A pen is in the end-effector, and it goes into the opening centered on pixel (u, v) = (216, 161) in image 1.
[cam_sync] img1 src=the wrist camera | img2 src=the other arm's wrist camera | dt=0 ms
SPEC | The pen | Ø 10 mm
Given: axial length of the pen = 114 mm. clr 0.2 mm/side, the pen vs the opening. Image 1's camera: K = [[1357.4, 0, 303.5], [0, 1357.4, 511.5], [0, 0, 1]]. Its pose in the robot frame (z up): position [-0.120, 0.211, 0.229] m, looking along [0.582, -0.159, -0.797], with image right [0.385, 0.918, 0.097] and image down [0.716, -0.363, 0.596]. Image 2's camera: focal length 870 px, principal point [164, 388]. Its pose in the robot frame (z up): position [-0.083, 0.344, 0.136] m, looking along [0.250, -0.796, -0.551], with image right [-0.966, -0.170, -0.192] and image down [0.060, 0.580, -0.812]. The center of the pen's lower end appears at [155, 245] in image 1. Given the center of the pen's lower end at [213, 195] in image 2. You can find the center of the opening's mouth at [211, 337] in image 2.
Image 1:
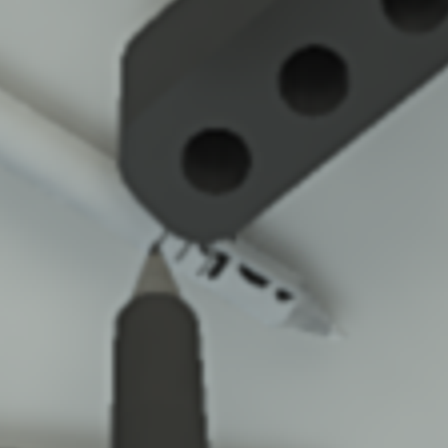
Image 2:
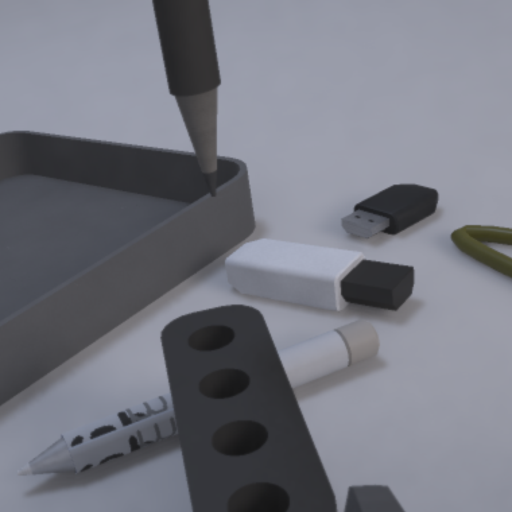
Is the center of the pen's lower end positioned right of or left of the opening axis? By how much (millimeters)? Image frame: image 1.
left, 9 mm
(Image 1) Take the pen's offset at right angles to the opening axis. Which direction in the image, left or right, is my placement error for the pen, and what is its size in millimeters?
Left, 9 mm
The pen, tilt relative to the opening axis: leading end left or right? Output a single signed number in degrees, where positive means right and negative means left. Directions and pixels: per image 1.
0.0
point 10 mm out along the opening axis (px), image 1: [219, 189]
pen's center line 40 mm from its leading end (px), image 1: [158, 413]
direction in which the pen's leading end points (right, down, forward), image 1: [-0.10, -0.60, 0.80]
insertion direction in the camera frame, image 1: [-0.10, -0.60, 0.80]
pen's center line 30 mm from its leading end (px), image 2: [187, 44]
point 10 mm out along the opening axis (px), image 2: [203, 297]
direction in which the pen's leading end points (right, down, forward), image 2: [0.19, 0.81, 0.55]
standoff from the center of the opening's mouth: 29 mm
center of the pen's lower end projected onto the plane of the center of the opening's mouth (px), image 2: [234, 317]
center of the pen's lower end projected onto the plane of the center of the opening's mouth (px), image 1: [153, 158]
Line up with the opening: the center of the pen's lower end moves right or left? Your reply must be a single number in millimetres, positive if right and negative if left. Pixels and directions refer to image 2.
-6
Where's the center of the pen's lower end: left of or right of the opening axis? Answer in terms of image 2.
right
